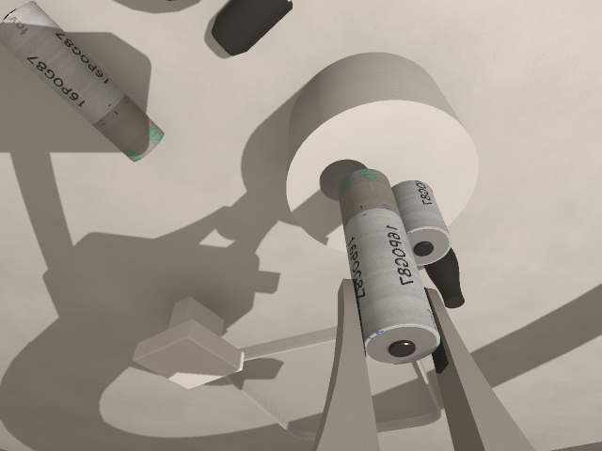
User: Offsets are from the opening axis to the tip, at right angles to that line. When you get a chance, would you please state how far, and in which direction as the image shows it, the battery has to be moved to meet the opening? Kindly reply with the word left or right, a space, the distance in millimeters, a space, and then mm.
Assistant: left 6.8 mm
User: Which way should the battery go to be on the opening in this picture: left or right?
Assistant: left
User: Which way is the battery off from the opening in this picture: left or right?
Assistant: right
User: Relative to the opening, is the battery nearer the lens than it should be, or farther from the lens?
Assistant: Farther
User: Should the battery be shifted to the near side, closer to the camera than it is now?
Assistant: Yes
